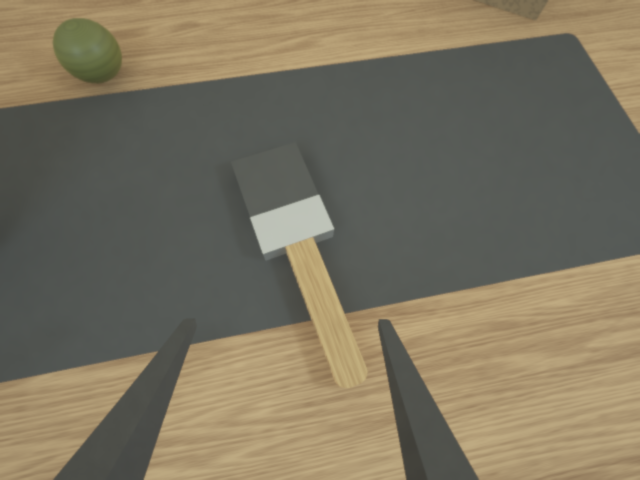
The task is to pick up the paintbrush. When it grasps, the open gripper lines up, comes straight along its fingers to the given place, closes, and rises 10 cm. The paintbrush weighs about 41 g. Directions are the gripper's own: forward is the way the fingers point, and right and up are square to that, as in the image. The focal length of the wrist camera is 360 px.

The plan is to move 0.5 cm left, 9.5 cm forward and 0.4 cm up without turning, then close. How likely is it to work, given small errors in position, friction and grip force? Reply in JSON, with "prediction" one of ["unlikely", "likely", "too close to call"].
{"prediction": "too close to call"}
